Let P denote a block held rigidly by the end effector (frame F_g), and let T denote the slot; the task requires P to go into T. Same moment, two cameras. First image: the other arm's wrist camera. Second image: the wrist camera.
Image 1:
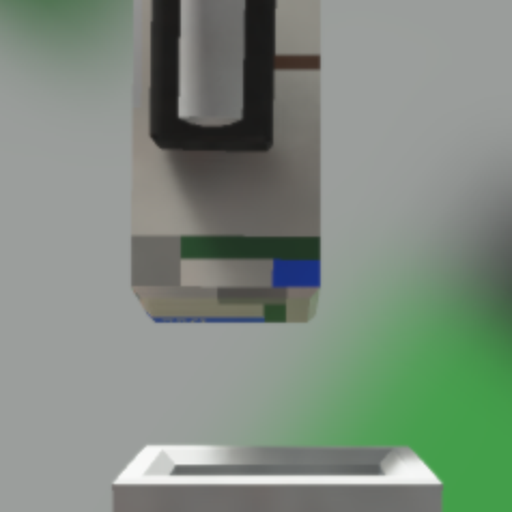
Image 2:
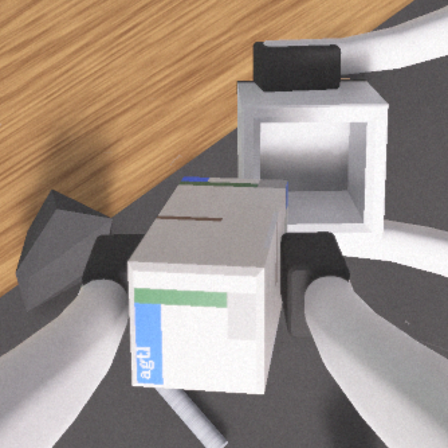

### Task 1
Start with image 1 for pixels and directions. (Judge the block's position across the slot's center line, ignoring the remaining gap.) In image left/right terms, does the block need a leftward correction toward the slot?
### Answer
No
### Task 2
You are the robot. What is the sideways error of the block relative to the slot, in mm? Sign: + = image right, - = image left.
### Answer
-4.7 mm
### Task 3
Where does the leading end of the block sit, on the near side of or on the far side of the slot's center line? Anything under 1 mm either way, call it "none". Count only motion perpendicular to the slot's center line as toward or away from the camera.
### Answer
far side
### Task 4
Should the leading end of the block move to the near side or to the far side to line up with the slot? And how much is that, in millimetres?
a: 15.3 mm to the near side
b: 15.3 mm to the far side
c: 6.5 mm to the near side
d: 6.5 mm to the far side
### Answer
a
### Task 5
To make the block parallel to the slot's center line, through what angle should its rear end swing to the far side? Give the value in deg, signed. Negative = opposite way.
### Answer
-9
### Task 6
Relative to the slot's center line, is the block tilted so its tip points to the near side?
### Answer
yes
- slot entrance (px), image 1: (277, 461)
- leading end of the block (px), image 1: (228, 310)
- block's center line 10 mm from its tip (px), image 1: (229, 213)
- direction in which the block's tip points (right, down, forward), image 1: [0.00, 1.00, -0.07]
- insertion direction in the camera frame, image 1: [0.00, 1.00, 0.09]
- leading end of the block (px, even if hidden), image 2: (236, 226)
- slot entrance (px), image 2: (314, 176)
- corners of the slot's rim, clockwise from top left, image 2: (261, 125), (368, 123), (365, 225), (260, 227)
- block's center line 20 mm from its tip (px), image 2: (219, 268)
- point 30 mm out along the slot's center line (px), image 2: (335, 229)
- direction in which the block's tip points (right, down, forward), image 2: [0.14, -0.25, 0.96]
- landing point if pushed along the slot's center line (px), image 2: (234, 202)
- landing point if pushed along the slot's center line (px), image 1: (229, 444)
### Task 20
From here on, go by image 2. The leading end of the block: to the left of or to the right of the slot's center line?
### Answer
left
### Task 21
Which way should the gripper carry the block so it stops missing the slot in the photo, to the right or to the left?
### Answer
It should carry it to the right.
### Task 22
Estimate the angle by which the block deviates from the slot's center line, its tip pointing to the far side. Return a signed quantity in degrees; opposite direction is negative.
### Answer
2
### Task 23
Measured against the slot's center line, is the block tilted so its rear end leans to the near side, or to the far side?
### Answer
near side
